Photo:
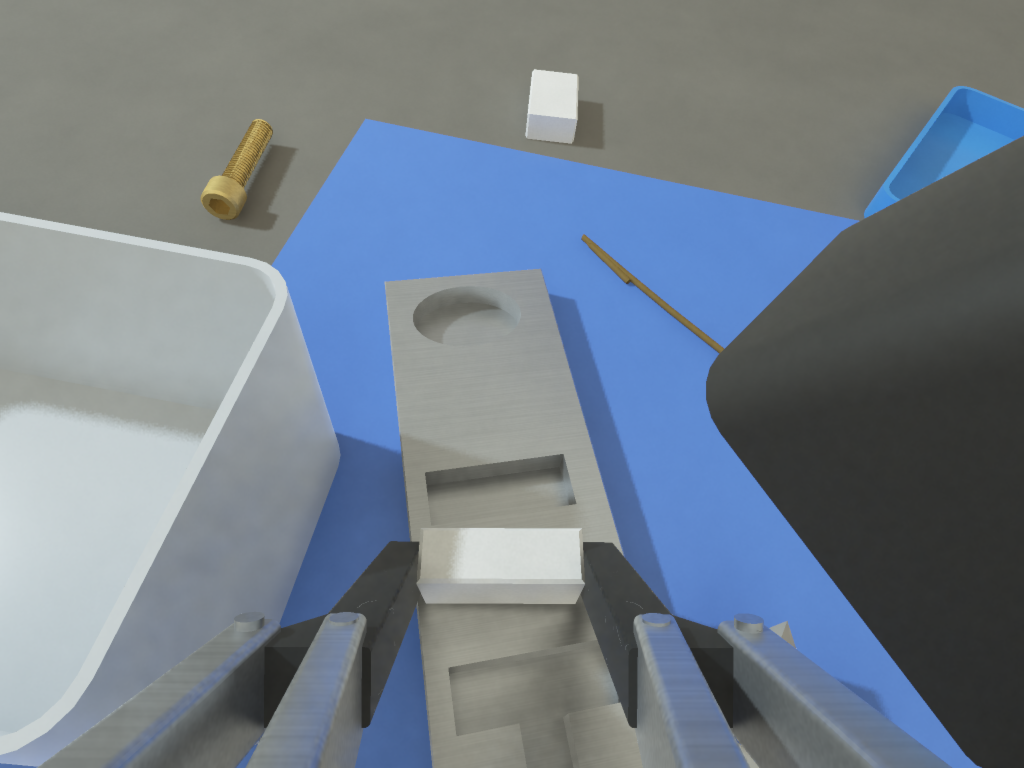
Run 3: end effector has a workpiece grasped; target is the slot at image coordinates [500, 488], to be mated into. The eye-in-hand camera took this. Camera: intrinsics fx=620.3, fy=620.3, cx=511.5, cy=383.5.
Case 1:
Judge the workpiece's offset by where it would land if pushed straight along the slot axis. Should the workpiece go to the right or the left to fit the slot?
It should go to the left.
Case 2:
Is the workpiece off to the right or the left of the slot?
It's off to the right.
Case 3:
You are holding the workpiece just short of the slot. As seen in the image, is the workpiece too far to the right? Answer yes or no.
Yes
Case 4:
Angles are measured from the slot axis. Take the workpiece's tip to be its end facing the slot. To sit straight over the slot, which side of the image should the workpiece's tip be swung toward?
Left
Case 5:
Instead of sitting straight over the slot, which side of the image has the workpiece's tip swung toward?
Right
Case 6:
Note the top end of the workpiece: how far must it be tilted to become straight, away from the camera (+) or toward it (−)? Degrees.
4°
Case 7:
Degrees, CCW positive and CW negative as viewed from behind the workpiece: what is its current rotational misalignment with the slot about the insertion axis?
-10°
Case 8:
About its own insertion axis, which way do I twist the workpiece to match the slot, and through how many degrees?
Counterclockwise, through 10 degrees.
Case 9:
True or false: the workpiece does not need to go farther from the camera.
False
